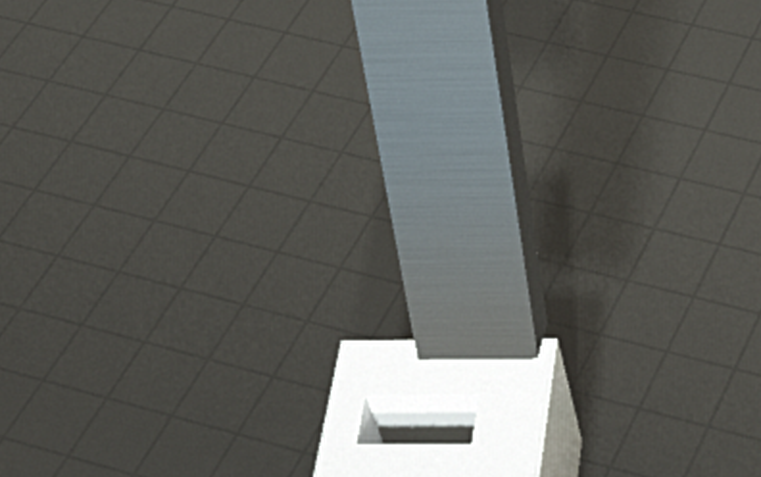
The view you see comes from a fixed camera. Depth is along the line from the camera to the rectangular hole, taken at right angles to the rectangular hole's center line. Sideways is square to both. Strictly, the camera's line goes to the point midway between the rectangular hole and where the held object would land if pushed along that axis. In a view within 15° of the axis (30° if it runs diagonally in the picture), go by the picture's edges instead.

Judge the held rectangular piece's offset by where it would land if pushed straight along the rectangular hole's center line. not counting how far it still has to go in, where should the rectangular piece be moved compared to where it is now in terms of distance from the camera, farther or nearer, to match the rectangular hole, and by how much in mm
farther, 5 mm
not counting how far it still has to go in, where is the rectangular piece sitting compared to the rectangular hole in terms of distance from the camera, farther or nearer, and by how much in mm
nearer, 5 mm
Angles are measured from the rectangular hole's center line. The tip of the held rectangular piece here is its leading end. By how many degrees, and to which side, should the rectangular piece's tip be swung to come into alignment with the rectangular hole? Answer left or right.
6 degrees, right
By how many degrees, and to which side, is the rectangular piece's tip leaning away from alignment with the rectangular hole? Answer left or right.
6 degrees, left
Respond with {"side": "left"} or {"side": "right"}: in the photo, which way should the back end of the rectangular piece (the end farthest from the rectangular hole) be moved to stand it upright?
{"side": "left"}
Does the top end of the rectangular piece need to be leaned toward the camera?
Yes
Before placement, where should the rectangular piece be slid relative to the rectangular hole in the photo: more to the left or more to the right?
It should be slid more to the left.
